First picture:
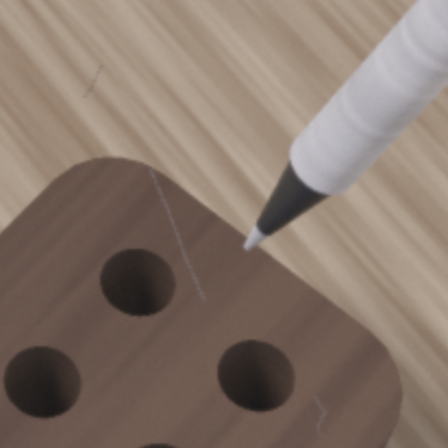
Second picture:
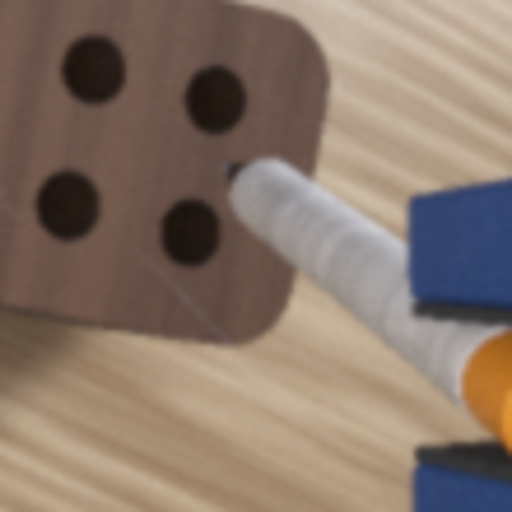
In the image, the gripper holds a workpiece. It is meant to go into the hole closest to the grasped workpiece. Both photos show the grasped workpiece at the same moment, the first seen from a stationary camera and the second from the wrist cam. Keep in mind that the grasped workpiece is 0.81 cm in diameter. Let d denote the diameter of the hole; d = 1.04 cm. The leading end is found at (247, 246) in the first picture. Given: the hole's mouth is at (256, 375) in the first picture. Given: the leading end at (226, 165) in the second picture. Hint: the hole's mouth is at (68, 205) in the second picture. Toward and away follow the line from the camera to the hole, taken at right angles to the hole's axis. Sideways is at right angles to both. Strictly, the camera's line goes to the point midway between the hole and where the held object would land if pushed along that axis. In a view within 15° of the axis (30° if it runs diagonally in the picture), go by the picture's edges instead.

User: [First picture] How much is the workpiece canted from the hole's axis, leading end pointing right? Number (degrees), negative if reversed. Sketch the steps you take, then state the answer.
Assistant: Leading end at (247, 246)
30 mm back along its center line: (366, 115)
If it were straight, that would be at (283, 117)
The difference has a component of 78.9 px right
At about 9.28 px/mm, that's 78.9 / 9.28 = 8.5 mm
Its rear end leans asin(8.5 / 30) = 16° that way, so its leading end points left
=> -16
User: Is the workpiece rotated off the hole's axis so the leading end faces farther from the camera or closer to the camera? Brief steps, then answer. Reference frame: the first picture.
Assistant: Leading end at (247, 246)
30 mm back along its center line: (366, 115)
If it were straight, that would be at (283, 117)
The difference has a component of 34.6 px farther from the camera
At about 7.56 px/mm, that's 34.6 / 7.56 = 4.6 mm
Its rear end leans asin(4.6 / 30) = 9° that way, so its leading end points closer to the camera
=> closer
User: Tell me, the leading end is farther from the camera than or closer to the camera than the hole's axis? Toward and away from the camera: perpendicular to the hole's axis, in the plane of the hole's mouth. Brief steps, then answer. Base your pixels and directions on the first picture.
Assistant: The first picture: leading end at (247, 246), hole at (256, 375)
The second picture: leading end at (226, 165), hole at (68, 205)
Let g be the gap along the axis, d the offset away from the first picture's camera, and s the offset to the right in the first picture
s ≈ -5.7 mm
In the first picture it looks 14.1 mm out along the axis: 0.45 g + 0.89 d + 0.02 s = 14.1
In the second picture it looks -4.7 mm across the axis (down is positive): 0.99 d + 0.17 s = -4.7
Solving: g = 39.0 mm, d = -3.8 mm
=> closer
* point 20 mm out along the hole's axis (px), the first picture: (277, 307)
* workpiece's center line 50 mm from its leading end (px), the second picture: (344, 254)
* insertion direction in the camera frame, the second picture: [-0.31, -0.03, 0.95]
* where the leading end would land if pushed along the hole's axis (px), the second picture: (98, 173)
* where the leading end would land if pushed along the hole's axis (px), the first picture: (207, 386)
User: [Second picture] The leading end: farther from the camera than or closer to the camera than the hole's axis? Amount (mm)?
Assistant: farther, 5.0 mm
